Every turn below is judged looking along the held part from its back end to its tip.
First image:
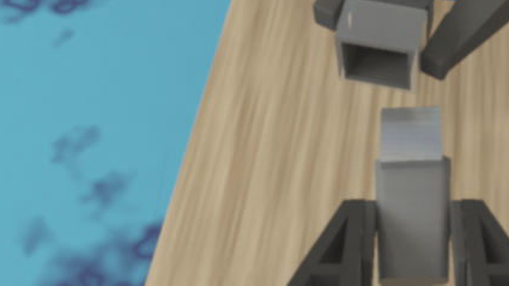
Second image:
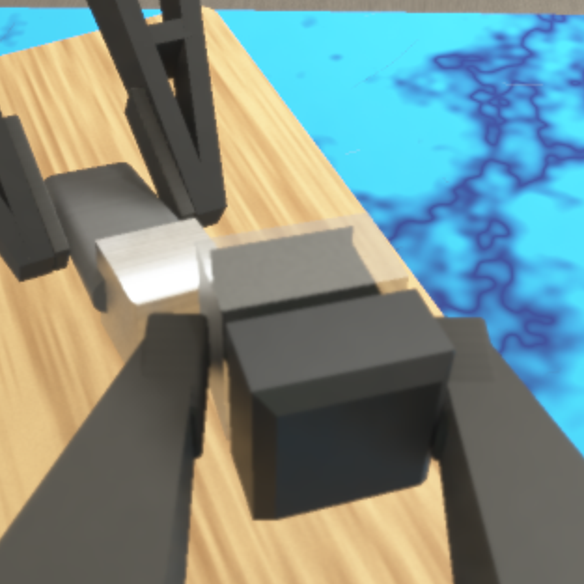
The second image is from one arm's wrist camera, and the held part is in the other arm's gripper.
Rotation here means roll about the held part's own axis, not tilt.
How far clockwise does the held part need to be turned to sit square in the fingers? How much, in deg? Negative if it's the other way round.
4.2
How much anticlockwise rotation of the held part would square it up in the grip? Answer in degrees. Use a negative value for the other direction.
-4.2
